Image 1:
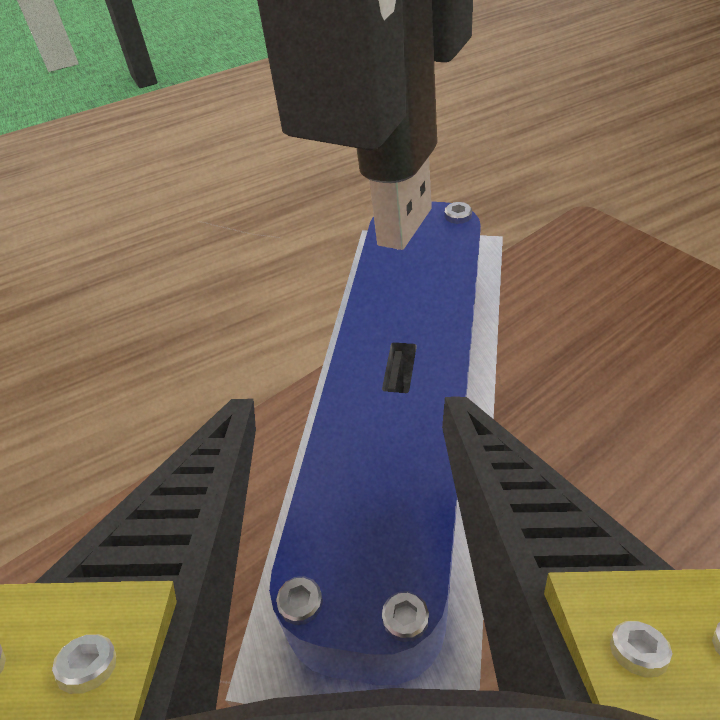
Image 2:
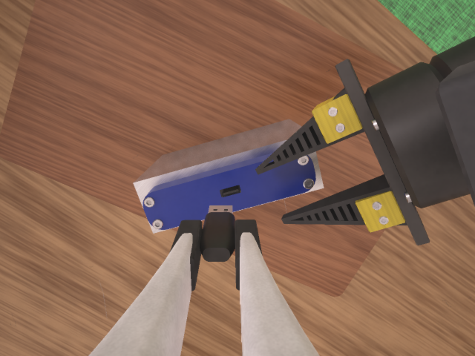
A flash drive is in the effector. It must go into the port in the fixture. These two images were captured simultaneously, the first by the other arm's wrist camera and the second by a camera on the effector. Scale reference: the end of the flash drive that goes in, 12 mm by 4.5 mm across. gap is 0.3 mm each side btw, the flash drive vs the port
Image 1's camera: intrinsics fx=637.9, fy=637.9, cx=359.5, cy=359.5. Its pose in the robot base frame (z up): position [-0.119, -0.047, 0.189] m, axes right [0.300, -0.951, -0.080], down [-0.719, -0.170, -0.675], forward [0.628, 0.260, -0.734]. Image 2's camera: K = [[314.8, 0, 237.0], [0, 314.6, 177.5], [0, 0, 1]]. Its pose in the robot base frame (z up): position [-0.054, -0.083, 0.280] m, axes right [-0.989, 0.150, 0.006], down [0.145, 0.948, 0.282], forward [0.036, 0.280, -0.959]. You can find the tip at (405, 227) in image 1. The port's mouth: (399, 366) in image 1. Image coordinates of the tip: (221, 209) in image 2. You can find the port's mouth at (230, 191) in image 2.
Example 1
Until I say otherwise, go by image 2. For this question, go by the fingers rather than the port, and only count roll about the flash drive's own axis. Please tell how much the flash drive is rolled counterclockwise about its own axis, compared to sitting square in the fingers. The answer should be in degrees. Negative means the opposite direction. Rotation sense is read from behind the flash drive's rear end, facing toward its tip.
0
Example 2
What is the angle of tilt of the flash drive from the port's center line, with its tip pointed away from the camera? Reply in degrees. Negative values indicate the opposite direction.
-3
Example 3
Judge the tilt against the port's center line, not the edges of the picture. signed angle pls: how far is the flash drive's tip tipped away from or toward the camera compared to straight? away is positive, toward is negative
-3°
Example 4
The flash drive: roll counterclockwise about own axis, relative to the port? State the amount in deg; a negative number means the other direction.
-16
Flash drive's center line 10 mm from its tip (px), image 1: (400, 170)
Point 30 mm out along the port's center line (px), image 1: (393, 237)
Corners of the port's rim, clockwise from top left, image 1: (391, 342), (417, 344), (408, 393), (381, 391)
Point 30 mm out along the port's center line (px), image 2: (229, 210)
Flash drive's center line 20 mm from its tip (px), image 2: (219, 227)
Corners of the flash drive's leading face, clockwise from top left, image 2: (209, 205), (232, 205), (232, 213), (209, 213)
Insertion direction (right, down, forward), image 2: [-0.01, -0.28, 0.96]
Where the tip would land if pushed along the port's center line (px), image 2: (223, 191)
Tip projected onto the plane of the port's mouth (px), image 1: (409, 351)
